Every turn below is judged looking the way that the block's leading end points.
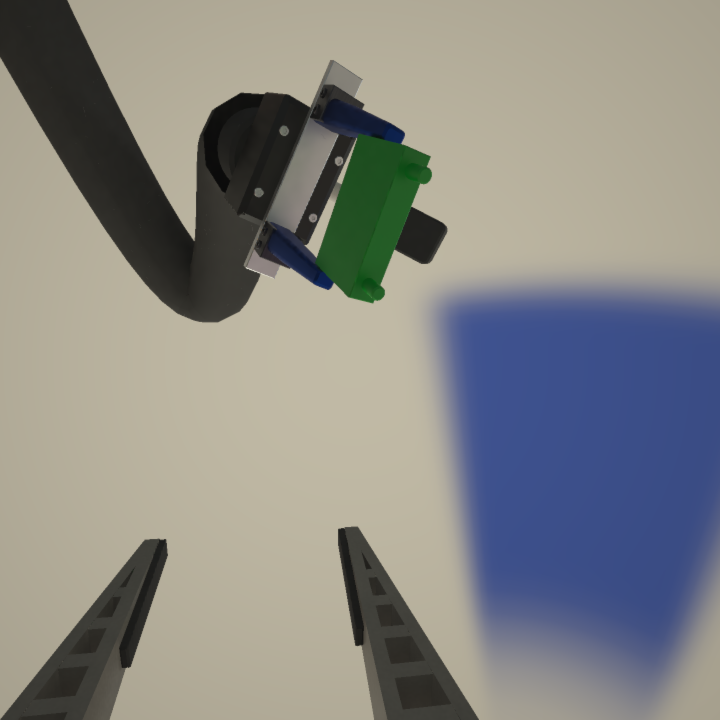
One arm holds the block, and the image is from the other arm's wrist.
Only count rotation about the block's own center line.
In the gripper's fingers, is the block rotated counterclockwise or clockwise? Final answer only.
clockwise

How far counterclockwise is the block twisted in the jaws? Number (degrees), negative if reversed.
-6.7
